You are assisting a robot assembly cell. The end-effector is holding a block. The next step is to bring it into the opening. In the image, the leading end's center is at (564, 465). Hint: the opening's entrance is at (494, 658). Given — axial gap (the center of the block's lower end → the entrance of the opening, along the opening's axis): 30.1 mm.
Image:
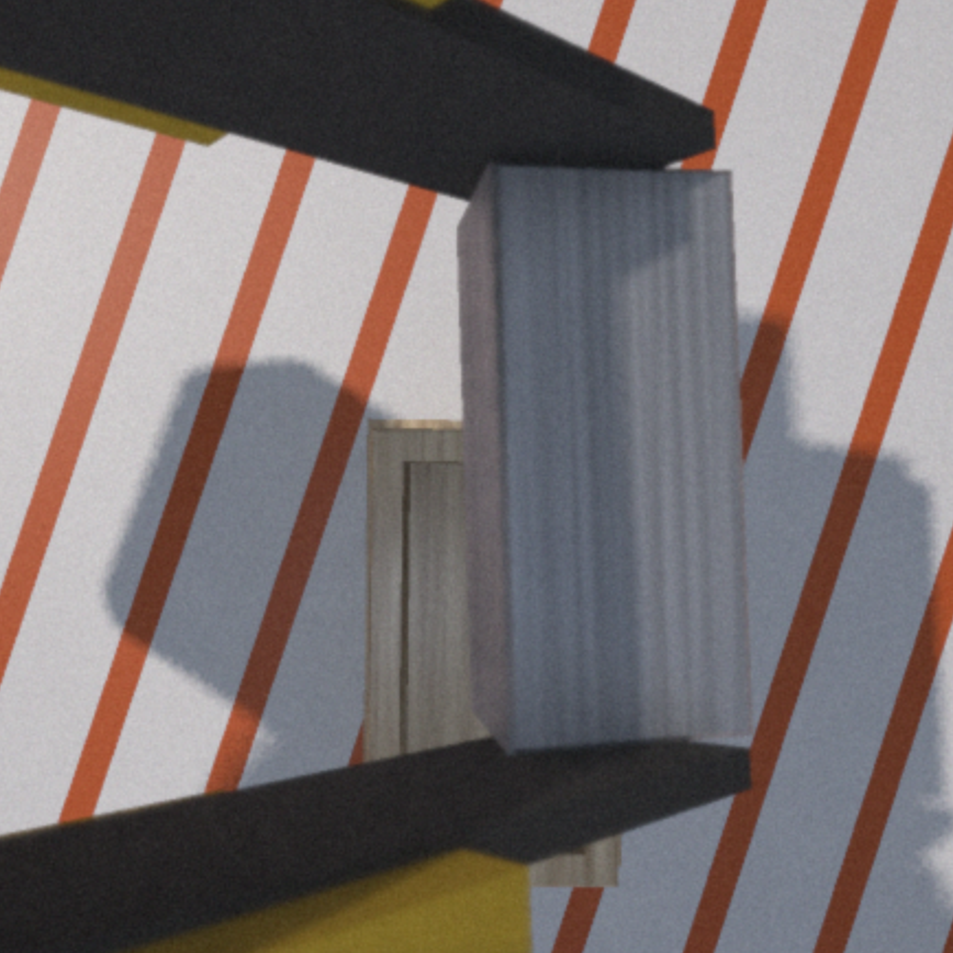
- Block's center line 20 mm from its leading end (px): (624, 453)
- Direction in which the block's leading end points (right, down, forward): [-0.21, 0.03, 0.98]
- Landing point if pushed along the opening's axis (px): (549, 471)
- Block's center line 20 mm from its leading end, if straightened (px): (581, 459)
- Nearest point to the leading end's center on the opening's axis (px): (493, 708)
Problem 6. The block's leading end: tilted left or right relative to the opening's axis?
Left
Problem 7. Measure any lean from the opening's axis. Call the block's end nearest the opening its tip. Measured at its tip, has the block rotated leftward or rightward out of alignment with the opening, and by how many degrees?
Leftward, 10°
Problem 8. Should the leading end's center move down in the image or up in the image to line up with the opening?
Down
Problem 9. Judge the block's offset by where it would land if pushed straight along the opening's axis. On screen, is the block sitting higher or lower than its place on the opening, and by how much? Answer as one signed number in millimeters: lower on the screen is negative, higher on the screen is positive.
+23.8 mm
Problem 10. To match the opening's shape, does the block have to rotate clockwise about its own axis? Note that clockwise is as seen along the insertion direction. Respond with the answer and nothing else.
Yes
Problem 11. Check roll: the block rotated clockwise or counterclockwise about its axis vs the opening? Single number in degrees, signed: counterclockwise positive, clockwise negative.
2
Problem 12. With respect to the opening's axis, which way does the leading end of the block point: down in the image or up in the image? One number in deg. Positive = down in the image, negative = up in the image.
1
